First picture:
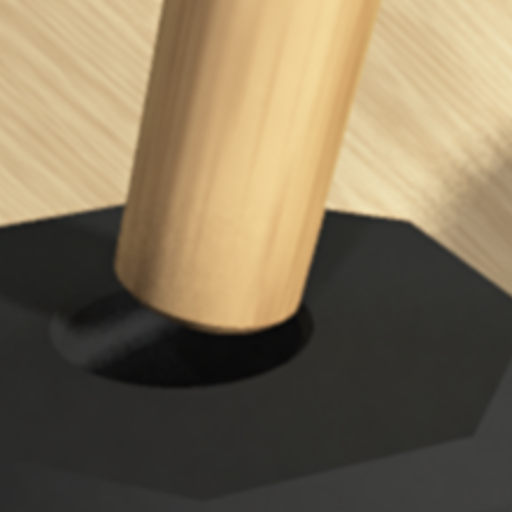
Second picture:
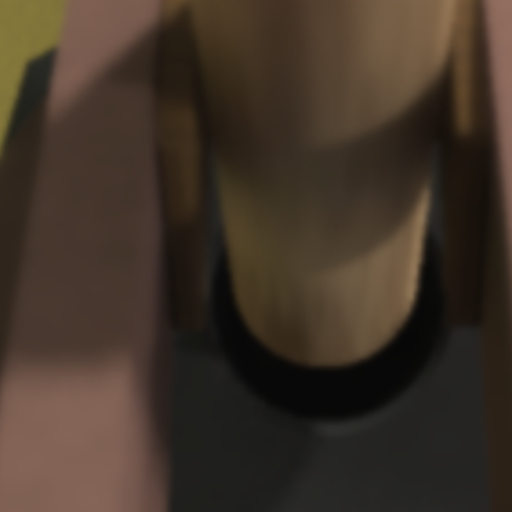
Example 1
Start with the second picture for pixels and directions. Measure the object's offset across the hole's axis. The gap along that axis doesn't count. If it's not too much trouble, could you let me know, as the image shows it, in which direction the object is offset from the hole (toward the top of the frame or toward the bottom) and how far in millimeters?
Toward the top of the frame, 1.1 mm
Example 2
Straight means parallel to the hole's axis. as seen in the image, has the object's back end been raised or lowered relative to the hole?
it's been raised.
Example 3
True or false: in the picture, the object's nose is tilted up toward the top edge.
False
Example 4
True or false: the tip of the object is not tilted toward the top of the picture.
True
